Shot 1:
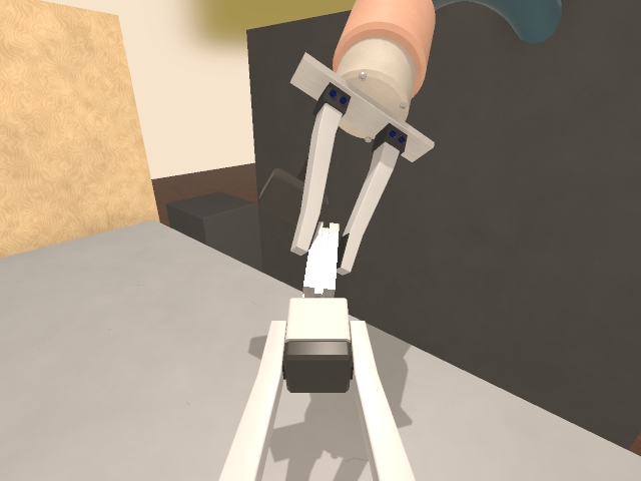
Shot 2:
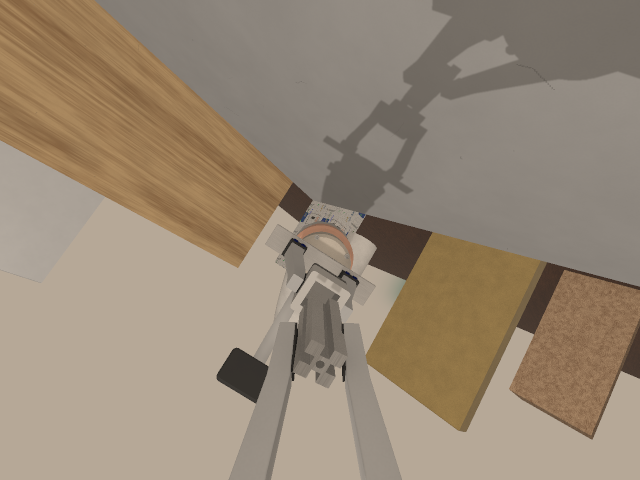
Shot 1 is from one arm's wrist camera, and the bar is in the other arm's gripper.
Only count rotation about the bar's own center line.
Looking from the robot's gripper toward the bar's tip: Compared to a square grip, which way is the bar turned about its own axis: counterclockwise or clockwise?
clockwise

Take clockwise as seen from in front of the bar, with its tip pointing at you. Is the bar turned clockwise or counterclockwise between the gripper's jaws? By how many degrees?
counterclockwise, 27.3°

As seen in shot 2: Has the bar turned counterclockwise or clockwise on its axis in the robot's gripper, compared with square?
clockwise
